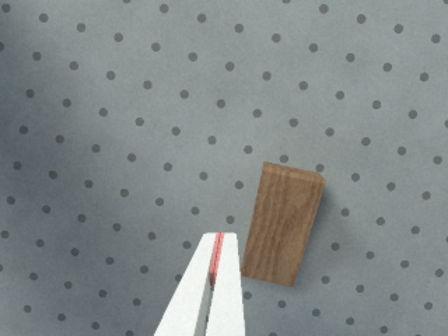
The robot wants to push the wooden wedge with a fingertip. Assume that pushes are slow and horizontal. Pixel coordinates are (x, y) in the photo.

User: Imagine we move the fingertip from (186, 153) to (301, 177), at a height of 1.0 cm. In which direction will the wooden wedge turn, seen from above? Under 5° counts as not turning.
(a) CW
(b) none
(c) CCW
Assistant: a
